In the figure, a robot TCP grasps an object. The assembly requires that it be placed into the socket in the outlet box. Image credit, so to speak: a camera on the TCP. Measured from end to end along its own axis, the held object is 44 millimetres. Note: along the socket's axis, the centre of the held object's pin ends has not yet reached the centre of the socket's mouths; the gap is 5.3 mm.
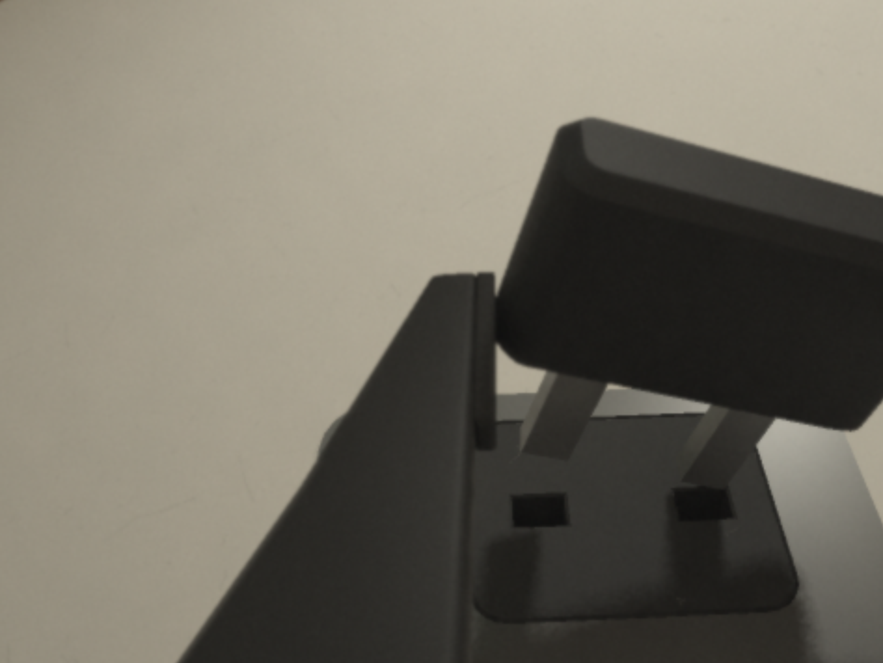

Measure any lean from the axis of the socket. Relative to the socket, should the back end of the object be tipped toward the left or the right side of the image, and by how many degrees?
Toward the left side, 17.4 degrees
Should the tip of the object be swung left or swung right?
It should be swung right.
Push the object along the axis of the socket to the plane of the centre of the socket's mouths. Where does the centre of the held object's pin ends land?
(619, 487)
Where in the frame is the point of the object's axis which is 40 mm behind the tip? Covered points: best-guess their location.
(764, 220)
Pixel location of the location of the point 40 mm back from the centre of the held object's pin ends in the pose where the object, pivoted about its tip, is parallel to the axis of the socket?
(648, 207)
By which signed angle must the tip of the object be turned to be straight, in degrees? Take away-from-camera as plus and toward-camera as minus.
+3.3°
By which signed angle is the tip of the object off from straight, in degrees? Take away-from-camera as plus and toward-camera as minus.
-3.3°
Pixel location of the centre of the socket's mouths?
(621, 506)
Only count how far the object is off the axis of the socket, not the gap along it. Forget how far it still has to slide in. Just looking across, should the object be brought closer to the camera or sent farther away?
closer
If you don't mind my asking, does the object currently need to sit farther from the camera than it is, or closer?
closer
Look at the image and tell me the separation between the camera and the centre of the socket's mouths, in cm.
12.1 cm
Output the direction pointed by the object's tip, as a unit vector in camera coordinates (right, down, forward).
[-0.29, 0.70, 0.65]
